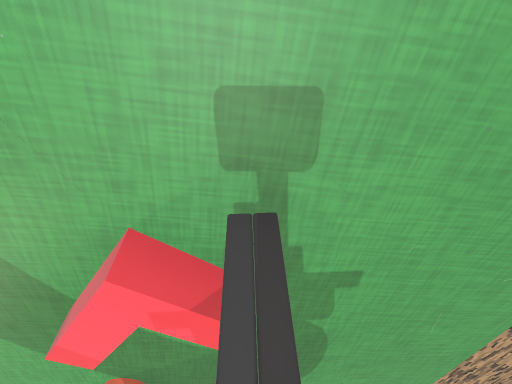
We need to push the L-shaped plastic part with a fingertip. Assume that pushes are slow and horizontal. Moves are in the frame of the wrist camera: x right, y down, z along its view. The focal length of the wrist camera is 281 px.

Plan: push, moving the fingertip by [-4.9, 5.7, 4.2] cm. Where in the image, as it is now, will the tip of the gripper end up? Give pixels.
[172, 315]

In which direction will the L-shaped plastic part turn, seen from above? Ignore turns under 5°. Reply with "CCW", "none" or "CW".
CW

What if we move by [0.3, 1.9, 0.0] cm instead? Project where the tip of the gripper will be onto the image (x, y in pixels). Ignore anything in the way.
[259, 271]

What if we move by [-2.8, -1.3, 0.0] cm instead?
[190, 201]

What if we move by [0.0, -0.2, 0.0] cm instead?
[253, 225]

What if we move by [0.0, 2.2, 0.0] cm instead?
[253, 278]

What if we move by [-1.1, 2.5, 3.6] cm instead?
[234, 265]
